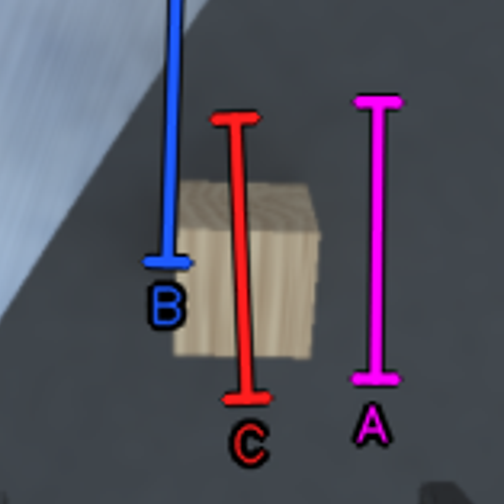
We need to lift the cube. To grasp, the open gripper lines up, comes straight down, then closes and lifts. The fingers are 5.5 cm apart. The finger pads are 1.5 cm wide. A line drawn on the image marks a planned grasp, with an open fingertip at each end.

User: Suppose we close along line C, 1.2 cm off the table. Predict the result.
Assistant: It's held firmly, and lifts cleanly.
